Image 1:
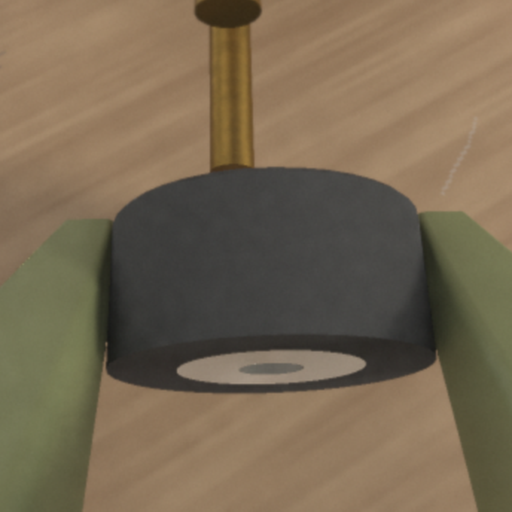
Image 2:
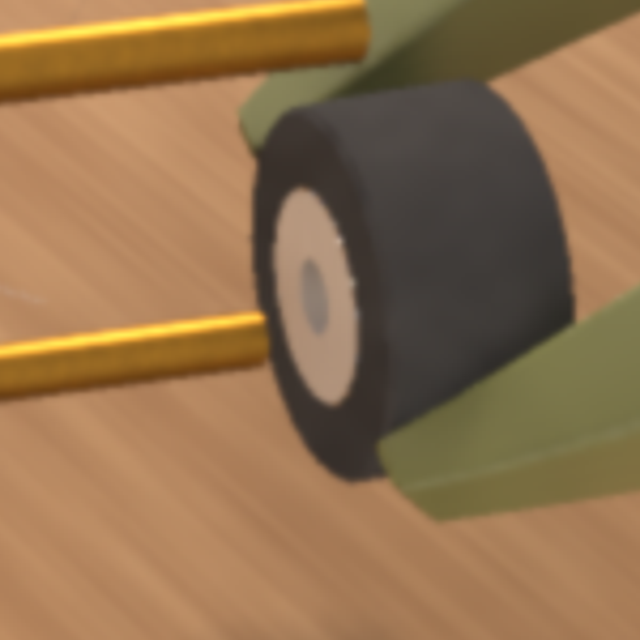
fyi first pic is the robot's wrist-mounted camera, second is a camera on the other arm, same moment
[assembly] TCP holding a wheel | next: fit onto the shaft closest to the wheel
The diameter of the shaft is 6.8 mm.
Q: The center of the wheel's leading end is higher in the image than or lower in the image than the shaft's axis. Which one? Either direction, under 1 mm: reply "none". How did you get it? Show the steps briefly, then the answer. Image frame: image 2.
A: Leading end at (313, 297), shaft at (257, 339)
Gap along the axis ≈ 8.3 mm
Pushed straight on, it lands at (245, 305)
Its miss has a component of 34.8 px toward the top of the picture
Scale that way ≈ 8.64 px/mm
Offset = 34.8 / 8.64 = 4.0 mm
=> Higher
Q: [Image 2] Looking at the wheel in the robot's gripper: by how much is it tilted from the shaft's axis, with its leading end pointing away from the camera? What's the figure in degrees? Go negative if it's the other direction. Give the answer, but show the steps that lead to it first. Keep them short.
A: Leading end at (313, 297)
20 mm back along its center line: (478, 269)
If it were straight, that would be at (476, 275)
The difference has a component of 2.9 px nearer to the camera
At about 3.85 px/mm, that's 2.9 / 3.85 = 0.8 mm
Its tail end leans asin(0.8 / 20) = 2° that way, so its leading end points further from the camera
=> 2
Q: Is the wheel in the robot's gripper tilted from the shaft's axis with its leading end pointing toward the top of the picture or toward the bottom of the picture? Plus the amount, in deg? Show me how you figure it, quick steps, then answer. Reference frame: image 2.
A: Leading end at (313, 297)
20 mm back along its center line: (478, 269)
If it were straight, that would be at (476, 275)
The difference has a component of 6.0 px toward the top of the picture
At about 8.51 px/mm, that's 6.0 / 8.51 = 0.7 mm
Its tail end leans asin(0.7 / 20) = 2° that way, so its leading end points toward the bottom of the picture
=> 2 degrees down
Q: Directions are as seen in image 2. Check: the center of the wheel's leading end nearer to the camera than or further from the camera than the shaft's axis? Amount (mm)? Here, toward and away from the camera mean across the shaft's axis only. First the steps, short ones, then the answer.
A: Image 2: leading end at (313, 297), shaft at (257, 339)
Image 1: leading end at (265, 223), shaft at (232, 171)
Let g be the gap along the axis, d the offset away from image 2's camera, and s the offset downward in image 2
s ≈ -4.0 mm
In image 2 it looks 7.0 mm out along the axis: 0.94 g - 0.34 d = 7.0
In image 1 it looks 4.7 mm across the axis (right is positive): 0.61 d - 0.79 s = 4.7
Solving: g = 8.4 mm, d = 2.5 mm
=> 2.5 mm further
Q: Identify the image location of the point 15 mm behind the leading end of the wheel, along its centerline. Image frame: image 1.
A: (269, 326)
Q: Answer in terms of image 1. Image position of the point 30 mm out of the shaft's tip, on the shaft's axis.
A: (235, 378)
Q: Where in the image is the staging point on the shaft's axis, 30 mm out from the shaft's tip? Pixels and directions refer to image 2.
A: (504, 307)
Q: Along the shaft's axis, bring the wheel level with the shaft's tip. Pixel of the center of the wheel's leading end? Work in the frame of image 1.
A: (263, 170)
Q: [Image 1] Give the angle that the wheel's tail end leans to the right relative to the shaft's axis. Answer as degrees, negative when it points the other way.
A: 0
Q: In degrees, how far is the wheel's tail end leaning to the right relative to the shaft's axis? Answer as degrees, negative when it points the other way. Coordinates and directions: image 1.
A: 0
